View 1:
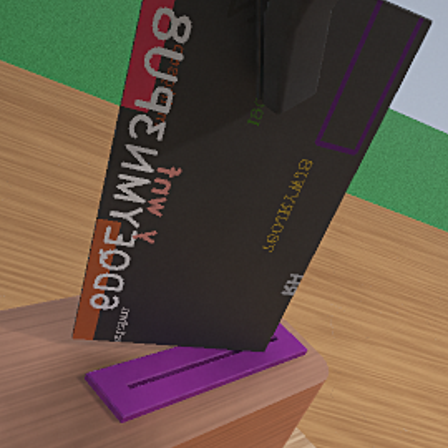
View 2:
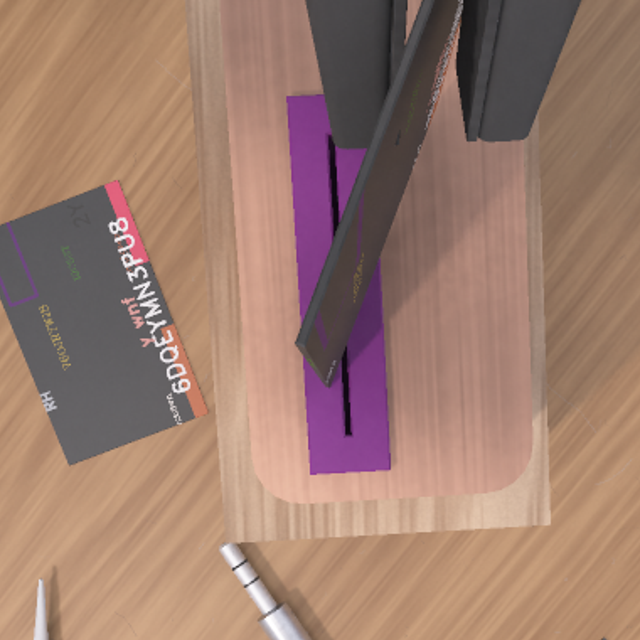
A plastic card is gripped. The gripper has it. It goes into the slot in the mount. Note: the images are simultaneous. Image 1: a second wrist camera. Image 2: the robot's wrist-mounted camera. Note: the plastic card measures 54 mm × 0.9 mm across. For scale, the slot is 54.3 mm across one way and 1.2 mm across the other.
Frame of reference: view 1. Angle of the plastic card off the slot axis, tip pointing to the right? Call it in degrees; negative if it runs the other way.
0
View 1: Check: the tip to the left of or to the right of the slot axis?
left
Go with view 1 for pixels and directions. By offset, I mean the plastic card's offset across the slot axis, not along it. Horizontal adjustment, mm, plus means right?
10.1 mm
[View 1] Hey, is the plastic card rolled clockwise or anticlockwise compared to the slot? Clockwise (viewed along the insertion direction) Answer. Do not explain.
clockwise
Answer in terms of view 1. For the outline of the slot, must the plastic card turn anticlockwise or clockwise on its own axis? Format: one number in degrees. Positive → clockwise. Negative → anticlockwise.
-24
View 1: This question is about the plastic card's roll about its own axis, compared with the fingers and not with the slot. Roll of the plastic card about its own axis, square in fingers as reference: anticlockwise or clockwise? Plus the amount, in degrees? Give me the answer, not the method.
24° clockwise
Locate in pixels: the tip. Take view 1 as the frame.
[175, 345]
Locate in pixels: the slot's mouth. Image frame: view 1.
[210, 359]
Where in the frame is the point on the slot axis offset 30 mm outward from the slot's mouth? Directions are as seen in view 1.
[250, 267]
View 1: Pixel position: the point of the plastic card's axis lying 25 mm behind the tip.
[203, 267]
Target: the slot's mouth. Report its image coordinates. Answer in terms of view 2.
[340, 287]
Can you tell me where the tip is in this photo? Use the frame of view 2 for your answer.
[380, 248]
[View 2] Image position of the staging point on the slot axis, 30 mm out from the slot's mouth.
[337, 254]
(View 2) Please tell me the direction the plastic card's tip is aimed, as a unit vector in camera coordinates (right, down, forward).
[-0.01, -0.11, 0.99]
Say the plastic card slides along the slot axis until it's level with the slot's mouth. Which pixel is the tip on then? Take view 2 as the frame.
[380, 249]
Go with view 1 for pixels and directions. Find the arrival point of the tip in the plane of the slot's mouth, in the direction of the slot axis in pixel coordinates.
[175, 345]
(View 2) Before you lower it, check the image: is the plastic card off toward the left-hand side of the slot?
No
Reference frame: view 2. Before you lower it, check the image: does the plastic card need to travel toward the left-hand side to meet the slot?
Yes
